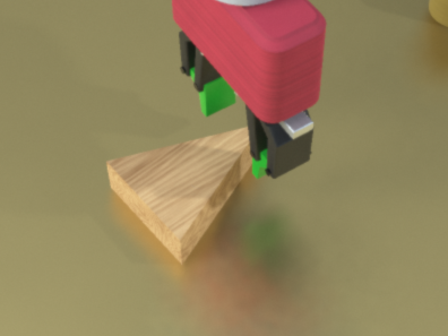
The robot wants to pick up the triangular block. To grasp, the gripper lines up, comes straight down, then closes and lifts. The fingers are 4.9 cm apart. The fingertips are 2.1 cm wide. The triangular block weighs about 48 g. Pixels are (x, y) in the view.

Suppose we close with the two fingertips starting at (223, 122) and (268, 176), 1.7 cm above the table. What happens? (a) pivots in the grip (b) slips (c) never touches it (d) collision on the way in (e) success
e
